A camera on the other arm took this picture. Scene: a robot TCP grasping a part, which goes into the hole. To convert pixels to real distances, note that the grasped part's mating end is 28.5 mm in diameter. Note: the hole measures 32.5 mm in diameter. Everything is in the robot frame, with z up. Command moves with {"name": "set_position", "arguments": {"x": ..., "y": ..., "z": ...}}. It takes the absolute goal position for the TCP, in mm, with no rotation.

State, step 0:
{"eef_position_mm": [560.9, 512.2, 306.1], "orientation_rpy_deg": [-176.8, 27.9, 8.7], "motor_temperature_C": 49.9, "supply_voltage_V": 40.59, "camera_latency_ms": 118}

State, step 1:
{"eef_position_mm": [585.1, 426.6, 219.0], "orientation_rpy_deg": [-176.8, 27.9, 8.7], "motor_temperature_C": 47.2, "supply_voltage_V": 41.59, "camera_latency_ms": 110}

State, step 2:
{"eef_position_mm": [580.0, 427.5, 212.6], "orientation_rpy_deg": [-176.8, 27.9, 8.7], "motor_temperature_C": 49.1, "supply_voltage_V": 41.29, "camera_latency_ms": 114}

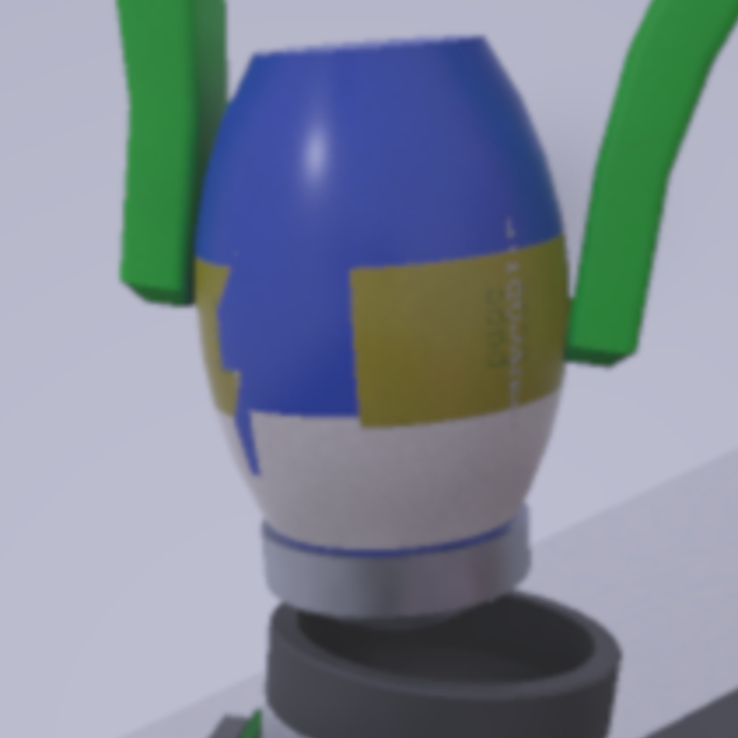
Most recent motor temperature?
49.1 C
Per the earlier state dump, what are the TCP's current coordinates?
[580.0, 427.5, 212.6]
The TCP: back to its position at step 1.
{"name": "set_position", "arguments": {"x": 585.1, "y": 426.6, "z": 219.0}}
